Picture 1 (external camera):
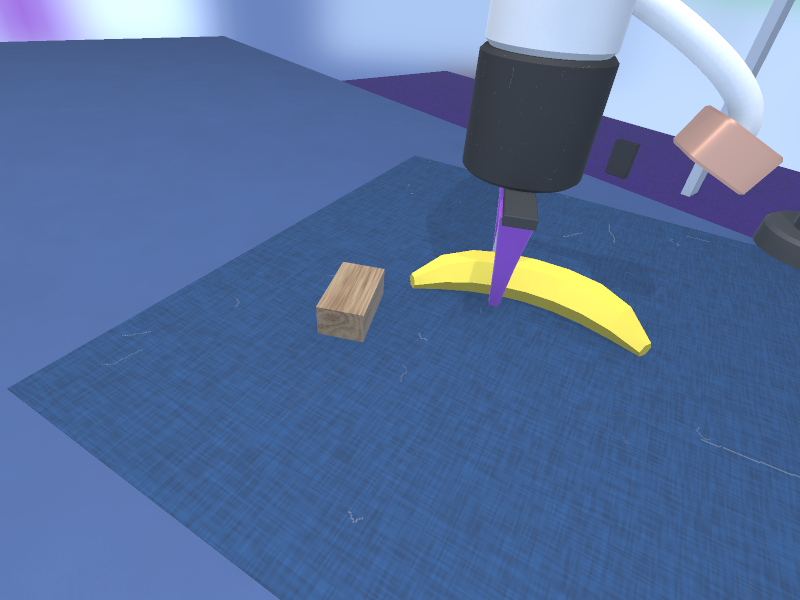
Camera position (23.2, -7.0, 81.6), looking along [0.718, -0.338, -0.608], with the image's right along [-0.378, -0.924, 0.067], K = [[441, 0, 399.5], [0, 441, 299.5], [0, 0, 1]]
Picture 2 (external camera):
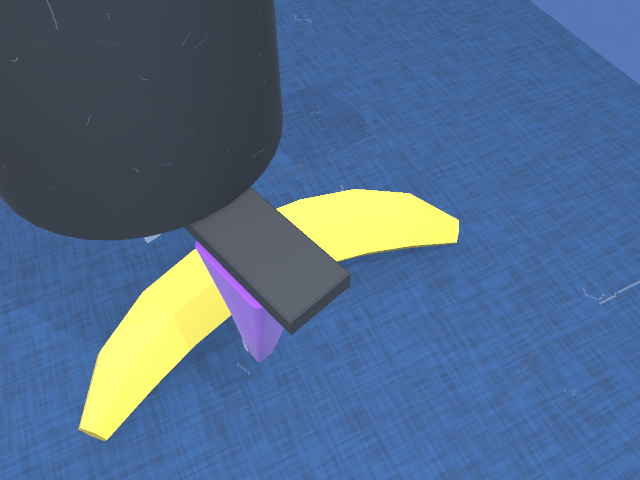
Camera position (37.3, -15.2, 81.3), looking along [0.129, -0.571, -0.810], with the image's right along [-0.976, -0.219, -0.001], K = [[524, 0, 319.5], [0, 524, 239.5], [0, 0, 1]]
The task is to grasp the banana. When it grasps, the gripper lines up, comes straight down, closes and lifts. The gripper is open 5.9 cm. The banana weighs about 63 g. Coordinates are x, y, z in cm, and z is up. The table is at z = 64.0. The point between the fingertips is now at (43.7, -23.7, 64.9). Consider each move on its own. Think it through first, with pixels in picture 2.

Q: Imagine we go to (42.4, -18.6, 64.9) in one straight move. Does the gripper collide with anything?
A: Path of the gripper's tip: (200, 287) to (183, 436)
Height above the table: 0.9 cm to 0.9 cm
After 2.7 cm, a finger hits the banana at (147, 291).
Answer: Yes

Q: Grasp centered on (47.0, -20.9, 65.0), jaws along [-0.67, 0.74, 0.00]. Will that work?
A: Open fingertips: (58, 271) and (102, 412)
Their height above the table: 1.0 cm
Way in: a finger hits the banana at (108, 406).
Answer: No.
